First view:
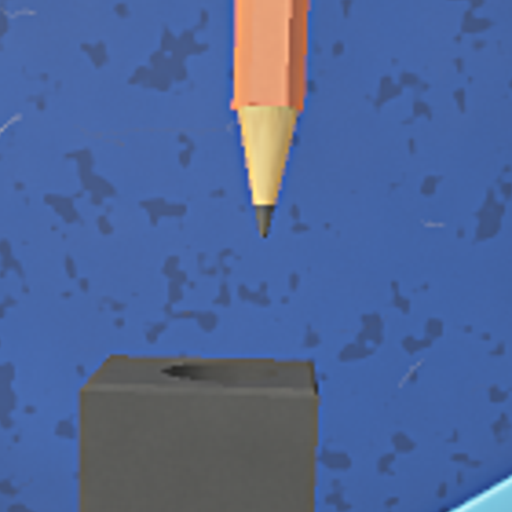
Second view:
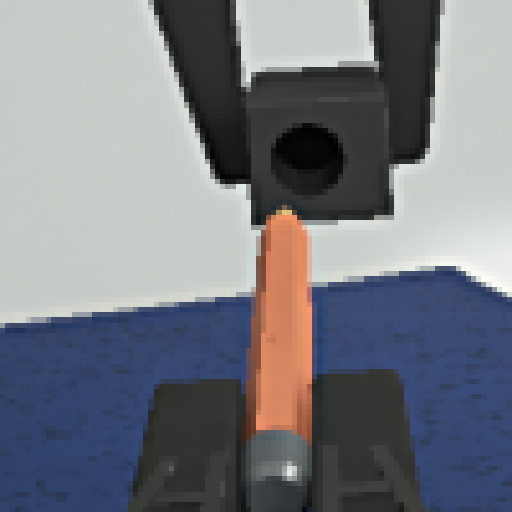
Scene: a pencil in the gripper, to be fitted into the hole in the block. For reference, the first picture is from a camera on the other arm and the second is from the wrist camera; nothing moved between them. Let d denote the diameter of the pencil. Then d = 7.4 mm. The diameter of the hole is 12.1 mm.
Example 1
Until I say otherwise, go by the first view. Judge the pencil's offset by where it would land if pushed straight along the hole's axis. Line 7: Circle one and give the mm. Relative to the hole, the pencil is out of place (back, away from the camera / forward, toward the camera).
Back, away from the camera, 4.8 mm
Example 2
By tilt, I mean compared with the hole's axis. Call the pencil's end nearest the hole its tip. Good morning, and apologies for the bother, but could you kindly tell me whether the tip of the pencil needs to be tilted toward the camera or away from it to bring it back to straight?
Away
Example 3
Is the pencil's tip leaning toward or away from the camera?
It's leaning toward the camera.
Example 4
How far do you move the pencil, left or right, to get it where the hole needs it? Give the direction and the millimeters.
4.1 mm left
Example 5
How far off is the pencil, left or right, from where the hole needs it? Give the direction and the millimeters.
4.1 mm right
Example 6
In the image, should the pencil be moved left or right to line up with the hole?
Left
